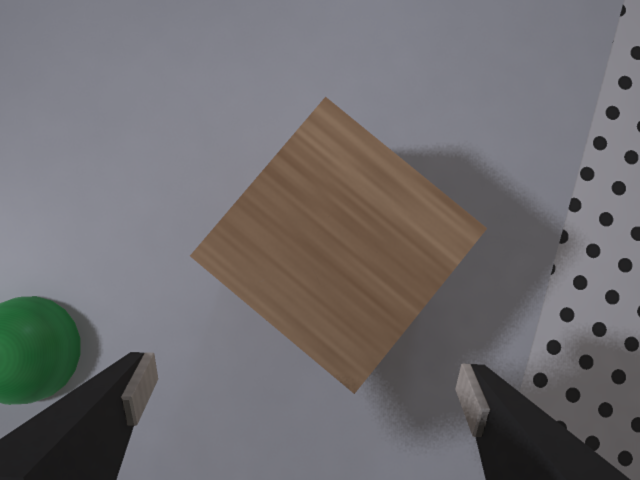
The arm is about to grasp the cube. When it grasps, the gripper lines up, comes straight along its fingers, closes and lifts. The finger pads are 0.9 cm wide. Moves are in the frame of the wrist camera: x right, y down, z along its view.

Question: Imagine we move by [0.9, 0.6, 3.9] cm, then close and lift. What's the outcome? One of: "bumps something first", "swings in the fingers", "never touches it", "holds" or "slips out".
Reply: slips out

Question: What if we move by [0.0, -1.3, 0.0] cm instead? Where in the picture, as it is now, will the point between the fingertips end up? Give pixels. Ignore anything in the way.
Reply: [308, 321]

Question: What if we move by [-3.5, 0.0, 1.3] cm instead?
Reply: [185, 356]
